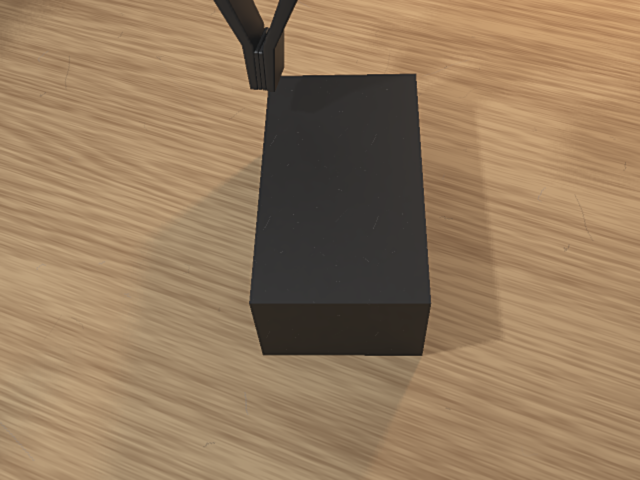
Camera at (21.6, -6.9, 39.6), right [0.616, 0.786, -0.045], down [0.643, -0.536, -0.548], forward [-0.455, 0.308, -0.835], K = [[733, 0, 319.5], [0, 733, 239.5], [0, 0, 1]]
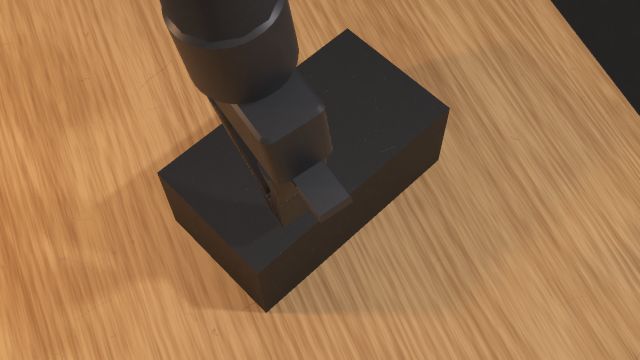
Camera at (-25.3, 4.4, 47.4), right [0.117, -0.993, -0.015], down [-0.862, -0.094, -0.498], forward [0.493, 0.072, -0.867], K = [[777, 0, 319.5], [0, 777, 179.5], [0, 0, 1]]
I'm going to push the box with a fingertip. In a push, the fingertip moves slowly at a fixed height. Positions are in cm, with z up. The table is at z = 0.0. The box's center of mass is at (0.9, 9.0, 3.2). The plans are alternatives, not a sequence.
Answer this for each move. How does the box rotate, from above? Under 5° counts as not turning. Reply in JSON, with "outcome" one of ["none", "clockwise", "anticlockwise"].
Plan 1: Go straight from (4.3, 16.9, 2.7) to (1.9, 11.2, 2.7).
{"outcome": "none"}
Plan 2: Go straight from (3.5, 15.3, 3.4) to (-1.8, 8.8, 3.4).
{"outcome": "anticlockwise"}
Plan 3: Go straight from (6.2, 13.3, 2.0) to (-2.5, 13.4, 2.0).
{"outcome": "anticlockwise"}
